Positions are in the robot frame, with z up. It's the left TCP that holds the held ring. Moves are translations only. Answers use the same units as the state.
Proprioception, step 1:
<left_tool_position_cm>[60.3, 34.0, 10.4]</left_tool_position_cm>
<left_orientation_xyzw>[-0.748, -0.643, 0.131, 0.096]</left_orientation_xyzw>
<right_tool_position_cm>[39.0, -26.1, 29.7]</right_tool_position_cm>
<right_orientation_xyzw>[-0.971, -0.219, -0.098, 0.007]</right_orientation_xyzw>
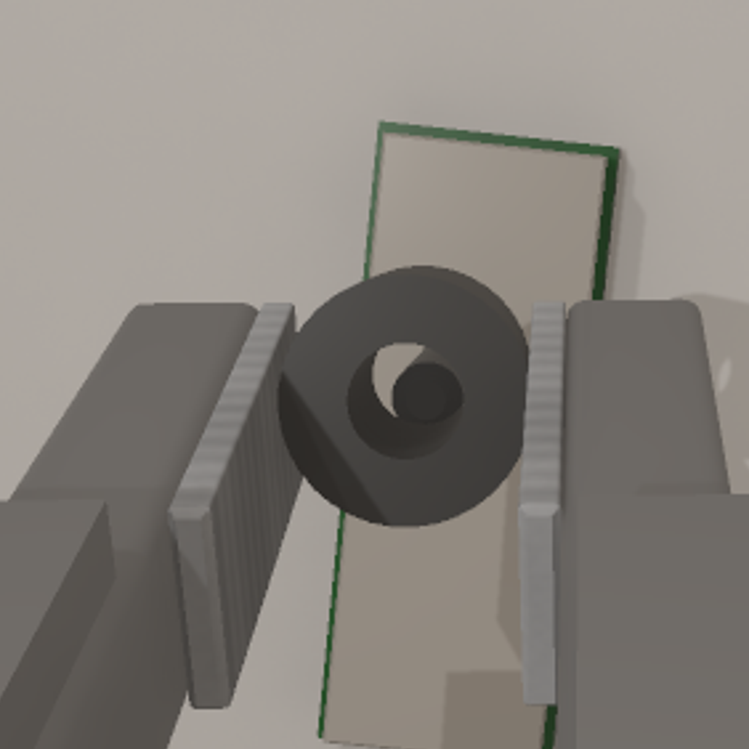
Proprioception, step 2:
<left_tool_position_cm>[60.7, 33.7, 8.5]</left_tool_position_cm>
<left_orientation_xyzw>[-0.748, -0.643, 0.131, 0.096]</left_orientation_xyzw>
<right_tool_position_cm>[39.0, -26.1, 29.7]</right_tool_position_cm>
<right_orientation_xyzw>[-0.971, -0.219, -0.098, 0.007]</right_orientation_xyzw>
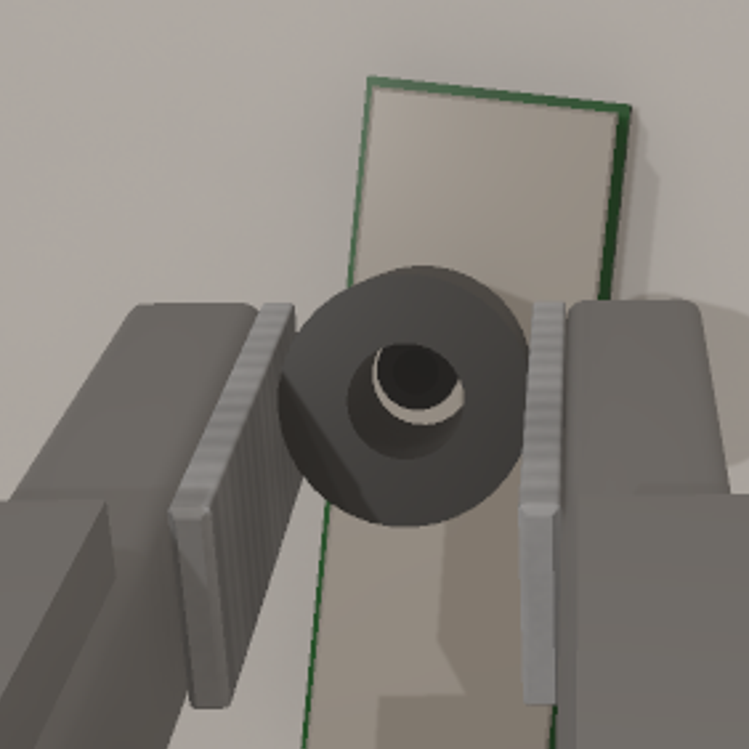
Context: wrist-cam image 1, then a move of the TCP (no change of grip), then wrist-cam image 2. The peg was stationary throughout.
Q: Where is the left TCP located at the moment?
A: [60.7, 33.7, 8.5]
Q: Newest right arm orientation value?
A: [-0.971, -0.219, -0.098, 0.007]
